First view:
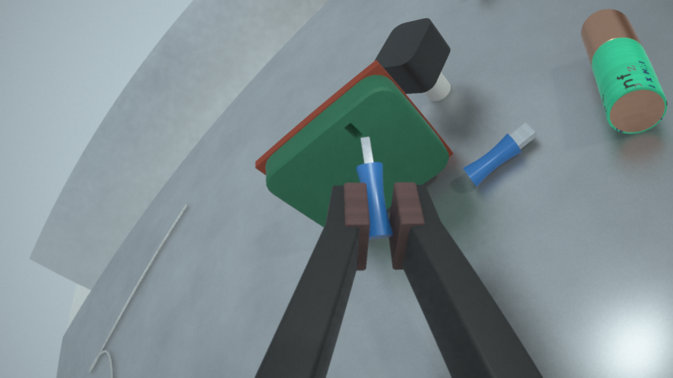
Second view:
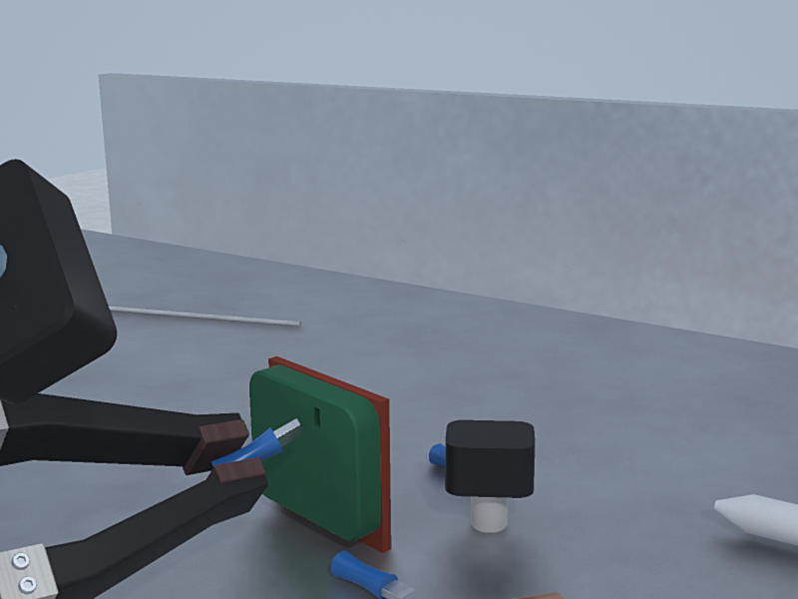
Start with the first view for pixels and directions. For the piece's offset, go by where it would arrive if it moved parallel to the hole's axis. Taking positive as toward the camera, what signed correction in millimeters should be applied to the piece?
-1.9 mm
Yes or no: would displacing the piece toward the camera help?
No
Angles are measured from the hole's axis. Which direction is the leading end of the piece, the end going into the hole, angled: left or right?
right
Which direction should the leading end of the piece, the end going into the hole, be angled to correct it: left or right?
left
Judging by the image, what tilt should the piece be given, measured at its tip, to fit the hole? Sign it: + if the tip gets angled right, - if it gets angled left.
-11°
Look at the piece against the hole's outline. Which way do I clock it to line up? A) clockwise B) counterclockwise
B
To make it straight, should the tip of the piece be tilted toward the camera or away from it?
The tip should be tilted 31° away from the camera.
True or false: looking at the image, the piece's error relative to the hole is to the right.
True
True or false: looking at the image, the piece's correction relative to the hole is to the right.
False
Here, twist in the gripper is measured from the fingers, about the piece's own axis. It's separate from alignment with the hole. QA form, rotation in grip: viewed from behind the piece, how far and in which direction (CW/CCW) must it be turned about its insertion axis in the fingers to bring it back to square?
7° CW
